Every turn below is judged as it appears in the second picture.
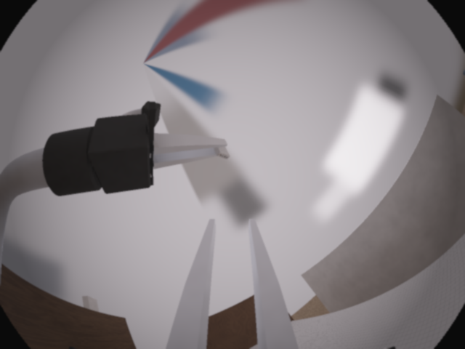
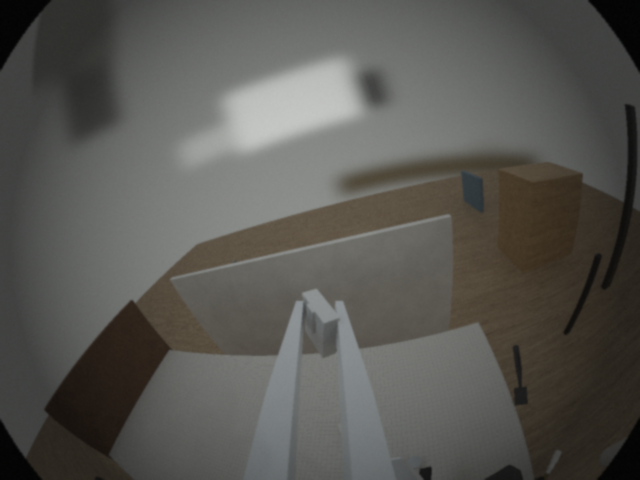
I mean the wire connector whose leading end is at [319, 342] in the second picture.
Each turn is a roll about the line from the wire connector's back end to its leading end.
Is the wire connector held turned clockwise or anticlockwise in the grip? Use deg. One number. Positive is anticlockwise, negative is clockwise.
26

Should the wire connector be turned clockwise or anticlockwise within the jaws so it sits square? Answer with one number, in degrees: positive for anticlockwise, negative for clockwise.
-26
